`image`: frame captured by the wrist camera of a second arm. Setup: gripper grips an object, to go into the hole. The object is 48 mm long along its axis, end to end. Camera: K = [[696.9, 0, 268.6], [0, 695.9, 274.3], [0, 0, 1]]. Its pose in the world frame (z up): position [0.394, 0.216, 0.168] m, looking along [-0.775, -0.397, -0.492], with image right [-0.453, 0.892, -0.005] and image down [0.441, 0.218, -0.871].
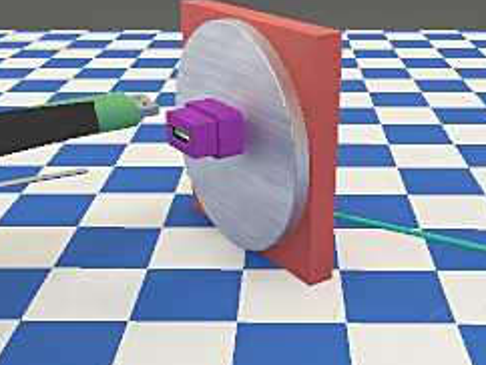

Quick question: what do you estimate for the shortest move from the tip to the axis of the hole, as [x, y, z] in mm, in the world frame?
[1.8, 3.2, -12.8]

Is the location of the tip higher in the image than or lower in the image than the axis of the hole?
higher

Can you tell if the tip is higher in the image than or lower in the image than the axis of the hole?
higher

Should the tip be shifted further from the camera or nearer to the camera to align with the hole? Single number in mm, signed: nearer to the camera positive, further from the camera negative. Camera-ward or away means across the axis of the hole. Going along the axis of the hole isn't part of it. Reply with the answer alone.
-1

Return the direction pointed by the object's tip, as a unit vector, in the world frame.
[-0.87, 0.48, 0.00]
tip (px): (151, 104)
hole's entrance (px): (179, 134)
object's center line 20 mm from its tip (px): (102, 113)
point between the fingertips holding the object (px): (84, 117)
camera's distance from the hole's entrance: 28.4 cm
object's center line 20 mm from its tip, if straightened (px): (102, 113)
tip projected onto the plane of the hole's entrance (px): (173, 100)
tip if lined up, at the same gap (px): (158, 139)
